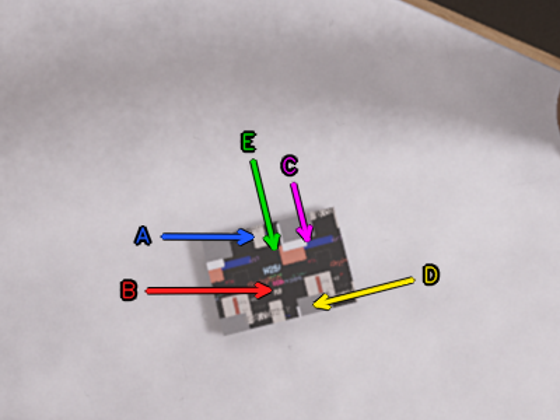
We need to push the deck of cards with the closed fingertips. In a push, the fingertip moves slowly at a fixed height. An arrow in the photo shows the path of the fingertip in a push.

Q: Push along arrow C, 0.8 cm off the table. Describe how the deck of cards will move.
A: It slides, and turns clockwise by about 15° (seen from above).

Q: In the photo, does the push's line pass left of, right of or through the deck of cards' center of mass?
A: Right of it

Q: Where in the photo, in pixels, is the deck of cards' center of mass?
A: [280, 271]

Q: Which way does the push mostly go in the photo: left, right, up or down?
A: down
